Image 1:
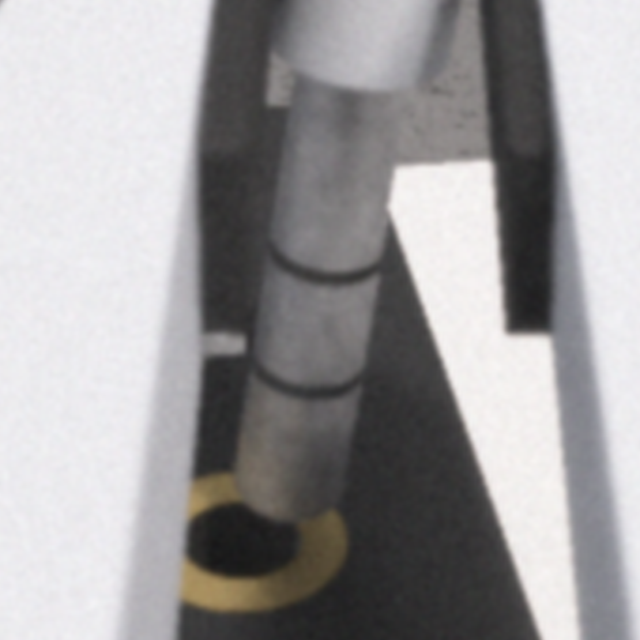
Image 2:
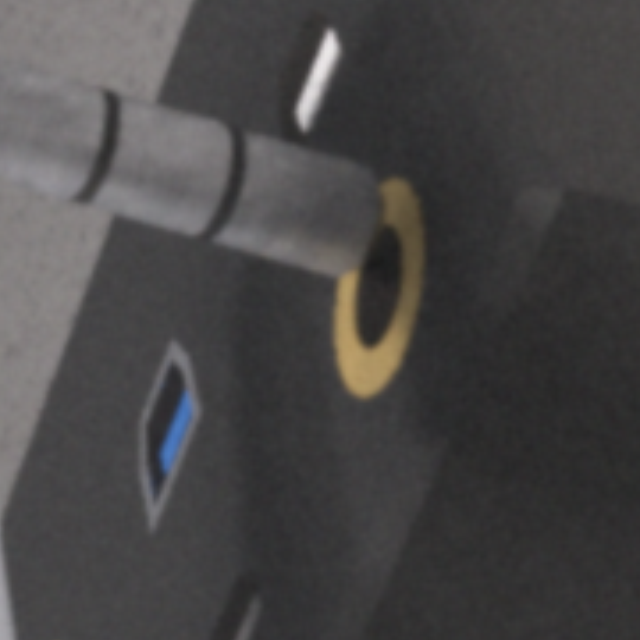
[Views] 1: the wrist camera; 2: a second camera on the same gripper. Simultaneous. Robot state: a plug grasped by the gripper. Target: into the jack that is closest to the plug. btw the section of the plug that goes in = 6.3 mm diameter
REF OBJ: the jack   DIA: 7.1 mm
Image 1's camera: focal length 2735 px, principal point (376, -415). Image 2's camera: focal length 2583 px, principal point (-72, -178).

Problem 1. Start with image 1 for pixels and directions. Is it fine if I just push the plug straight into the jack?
No. Tilt the plug's back end 6 degrees left, pivoting on its leading end. Shift the plug 3 mm left and 2 mm to the near side. Then push it straight in.
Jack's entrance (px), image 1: (240, 540)
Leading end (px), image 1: (286, 498)
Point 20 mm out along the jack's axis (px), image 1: (248, 235)
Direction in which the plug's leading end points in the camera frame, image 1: [-0.14, 0.94, 0.32]
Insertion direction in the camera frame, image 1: [-0.04, 0.95, 0.31]
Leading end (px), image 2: (366, 225)
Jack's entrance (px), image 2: (378, 287)
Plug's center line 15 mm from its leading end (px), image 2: (122, 154)
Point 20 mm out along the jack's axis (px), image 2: (37, 217)
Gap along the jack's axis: 1 mm
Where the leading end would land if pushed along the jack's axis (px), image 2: (390, 230)
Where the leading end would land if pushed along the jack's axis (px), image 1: (285, 519)

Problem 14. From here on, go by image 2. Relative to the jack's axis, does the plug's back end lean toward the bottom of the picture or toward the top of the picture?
Up

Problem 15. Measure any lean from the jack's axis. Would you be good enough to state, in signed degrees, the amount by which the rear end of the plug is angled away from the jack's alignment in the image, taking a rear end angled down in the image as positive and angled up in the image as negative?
-4°

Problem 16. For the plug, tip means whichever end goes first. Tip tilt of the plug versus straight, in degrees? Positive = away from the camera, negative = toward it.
+5°

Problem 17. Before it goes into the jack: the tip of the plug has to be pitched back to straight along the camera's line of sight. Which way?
Toward the lens
